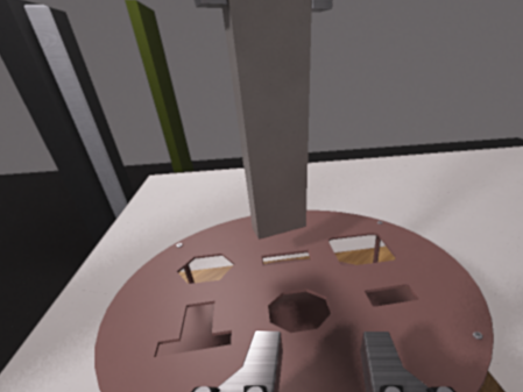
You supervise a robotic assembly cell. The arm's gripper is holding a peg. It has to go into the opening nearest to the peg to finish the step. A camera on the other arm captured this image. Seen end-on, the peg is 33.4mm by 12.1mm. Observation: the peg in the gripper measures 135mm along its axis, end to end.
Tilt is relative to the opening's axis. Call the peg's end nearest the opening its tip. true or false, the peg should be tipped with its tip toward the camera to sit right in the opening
true
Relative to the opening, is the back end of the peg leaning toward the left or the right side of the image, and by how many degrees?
Toward the right side, 2 degrees
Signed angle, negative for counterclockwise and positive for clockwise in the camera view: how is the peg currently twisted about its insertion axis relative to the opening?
-15°
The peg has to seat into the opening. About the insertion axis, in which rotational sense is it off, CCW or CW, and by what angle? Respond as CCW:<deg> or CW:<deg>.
CCW:15
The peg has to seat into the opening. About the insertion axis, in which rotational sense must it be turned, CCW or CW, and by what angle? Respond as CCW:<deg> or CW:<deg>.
CW:15
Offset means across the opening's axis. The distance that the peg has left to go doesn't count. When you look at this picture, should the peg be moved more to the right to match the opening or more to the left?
right
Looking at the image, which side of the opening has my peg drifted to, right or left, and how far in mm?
Left, 3.0 mm
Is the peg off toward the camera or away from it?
toward
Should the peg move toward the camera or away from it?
away
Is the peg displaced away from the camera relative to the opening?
No
